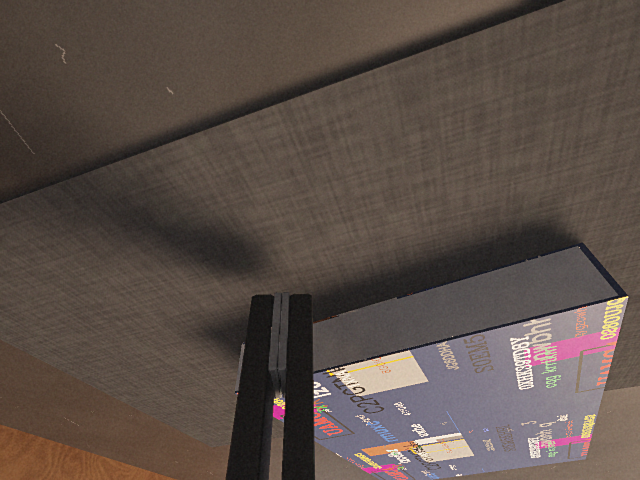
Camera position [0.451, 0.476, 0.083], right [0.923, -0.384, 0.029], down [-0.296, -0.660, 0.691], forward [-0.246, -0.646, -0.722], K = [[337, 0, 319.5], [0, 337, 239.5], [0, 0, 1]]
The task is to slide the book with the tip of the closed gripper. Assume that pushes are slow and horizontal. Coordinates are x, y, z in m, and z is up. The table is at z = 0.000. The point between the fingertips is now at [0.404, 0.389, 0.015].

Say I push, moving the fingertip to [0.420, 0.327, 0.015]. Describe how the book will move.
It slides along with almost no turn.
